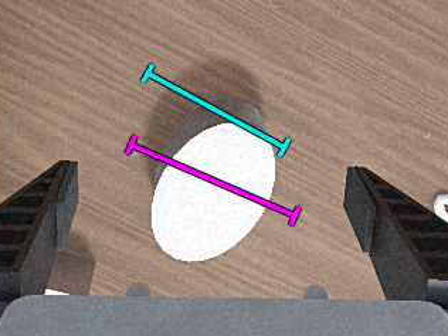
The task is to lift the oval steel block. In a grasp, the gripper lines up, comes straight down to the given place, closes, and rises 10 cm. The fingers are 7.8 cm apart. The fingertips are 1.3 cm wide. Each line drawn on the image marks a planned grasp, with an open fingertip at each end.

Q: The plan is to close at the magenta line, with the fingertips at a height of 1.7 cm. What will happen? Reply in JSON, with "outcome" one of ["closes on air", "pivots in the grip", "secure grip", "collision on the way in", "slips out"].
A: {"outcome": "secure grip"}
